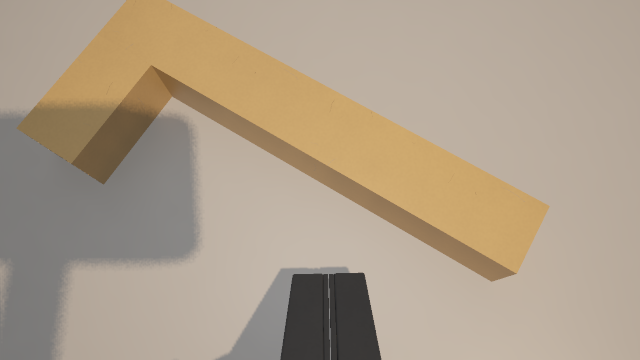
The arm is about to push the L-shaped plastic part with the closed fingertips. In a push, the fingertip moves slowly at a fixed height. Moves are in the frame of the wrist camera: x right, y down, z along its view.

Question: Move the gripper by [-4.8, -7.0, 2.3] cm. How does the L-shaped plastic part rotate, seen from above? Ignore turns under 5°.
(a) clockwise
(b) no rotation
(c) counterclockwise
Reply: a

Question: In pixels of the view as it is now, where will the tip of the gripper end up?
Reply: [177, 51]

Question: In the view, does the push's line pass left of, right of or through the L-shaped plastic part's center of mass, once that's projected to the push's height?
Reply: Left of it

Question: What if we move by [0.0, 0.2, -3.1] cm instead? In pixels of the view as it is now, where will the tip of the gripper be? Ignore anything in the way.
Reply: [331, 332]
